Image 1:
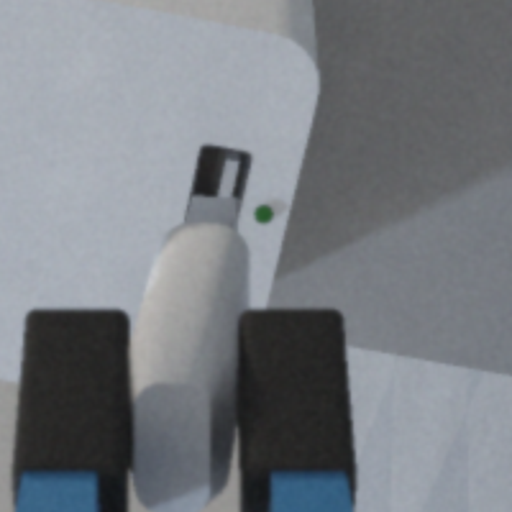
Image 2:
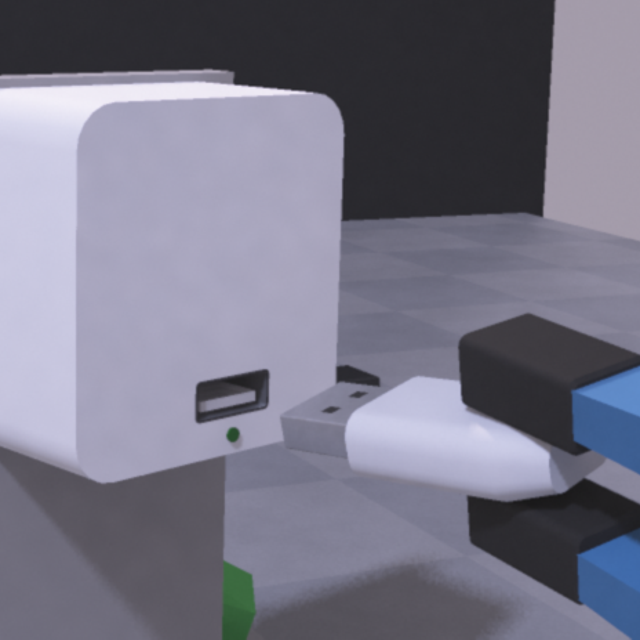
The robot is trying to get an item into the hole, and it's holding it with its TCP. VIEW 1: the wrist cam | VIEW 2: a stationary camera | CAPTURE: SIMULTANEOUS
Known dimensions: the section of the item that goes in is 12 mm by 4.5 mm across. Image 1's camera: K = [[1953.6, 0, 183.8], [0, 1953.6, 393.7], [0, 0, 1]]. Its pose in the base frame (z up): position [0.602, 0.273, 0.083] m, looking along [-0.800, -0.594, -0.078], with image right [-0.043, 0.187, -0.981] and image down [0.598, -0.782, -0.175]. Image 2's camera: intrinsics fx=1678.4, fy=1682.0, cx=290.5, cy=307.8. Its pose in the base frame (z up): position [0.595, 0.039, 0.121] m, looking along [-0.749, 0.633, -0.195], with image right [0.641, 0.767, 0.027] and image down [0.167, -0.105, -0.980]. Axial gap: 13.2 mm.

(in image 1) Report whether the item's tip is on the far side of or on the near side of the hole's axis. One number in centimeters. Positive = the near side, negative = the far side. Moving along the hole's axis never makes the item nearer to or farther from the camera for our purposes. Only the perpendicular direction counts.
0.1

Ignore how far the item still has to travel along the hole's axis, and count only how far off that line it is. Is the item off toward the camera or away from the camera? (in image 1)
toward the camera

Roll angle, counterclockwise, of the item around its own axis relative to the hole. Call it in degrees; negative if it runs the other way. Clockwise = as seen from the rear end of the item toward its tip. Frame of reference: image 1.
11

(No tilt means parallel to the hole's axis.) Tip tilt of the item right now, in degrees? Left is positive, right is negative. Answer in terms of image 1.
-4°

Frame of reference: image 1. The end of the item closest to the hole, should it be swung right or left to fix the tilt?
It should be swung left.

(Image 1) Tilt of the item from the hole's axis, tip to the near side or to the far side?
Far side

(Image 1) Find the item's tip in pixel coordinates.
[215, 253]

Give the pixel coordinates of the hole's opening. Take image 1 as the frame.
[214, 204]

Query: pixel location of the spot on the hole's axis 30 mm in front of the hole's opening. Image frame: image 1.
[210, 352]

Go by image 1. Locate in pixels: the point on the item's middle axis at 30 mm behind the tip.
[183, 398]

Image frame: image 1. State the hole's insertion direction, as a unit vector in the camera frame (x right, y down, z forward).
[0.03, -0.53, 0.85]

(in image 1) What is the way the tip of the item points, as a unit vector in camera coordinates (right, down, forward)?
[0.10, -0.46, 0.88]

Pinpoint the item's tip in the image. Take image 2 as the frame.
[312, 414]

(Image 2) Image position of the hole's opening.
[232, 395]

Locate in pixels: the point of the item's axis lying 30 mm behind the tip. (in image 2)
[512, 443]

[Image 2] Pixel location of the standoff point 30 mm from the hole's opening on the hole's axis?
[407, 445]

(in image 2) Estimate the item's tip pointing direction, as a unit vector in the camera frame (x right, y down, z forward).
[-0.74, -0.07, 0.67]

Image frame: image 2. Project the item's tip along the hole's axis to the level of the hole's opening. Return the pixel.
[239, 393]

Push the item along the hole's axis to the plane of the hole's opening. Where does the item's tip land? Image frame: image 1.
[216, 193]

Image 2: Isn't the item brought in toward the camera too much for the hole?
No

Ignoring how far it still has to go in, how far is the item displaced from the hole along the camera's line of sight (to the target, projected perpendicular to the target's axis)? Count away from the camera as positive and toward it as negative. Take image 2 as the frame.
+1 mm
